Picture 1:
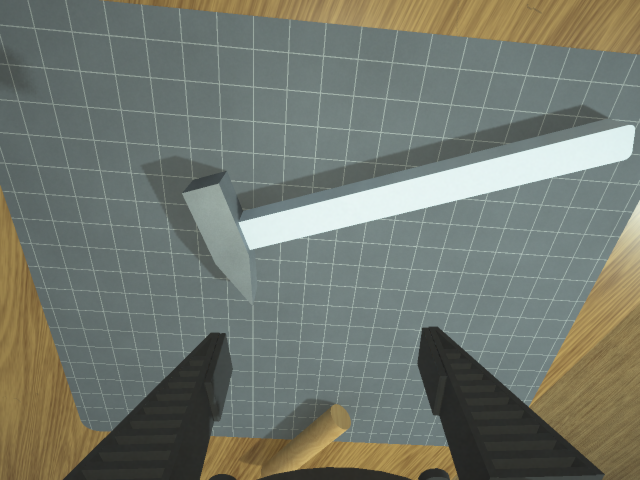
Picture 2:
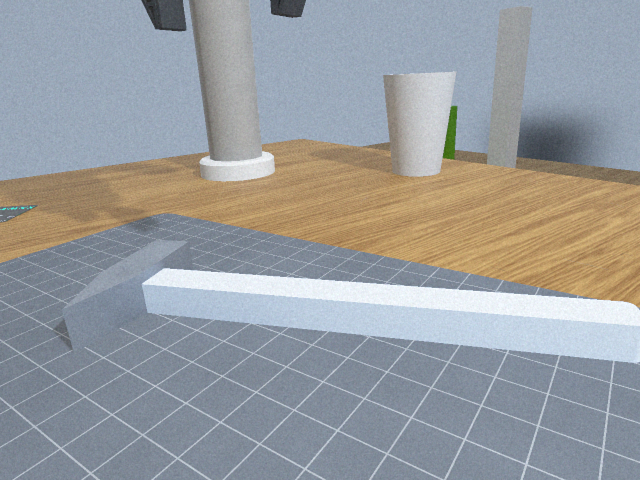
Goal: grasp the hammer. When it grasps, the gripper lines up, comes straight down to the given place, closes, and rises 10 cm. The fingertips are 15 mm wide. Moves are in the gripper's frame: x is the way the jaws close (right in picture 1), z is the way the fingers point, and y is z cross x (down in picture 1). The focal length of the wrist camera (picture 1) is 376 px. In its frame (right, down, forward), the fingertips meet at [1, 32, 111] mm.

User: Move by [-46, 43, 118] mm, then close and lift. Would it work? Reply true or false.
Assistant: true

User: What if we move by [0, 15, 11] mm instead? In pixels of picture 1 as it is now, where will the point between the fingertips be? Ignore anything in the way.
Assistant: [324, 355]

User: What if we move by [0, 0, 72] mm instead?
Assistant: [321, 233]

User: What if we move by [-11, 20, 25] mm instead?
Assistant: [295, 338]

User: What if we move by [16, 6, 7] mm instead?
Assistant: [373, 346]

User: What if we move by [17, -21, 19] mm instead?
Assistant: [374, 253]

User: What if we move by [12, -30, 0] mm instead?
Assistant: [369, 262]

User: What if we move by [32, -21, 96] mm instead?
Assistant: [384, 170]

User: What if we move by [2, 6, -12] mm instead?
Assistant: [333, 396]
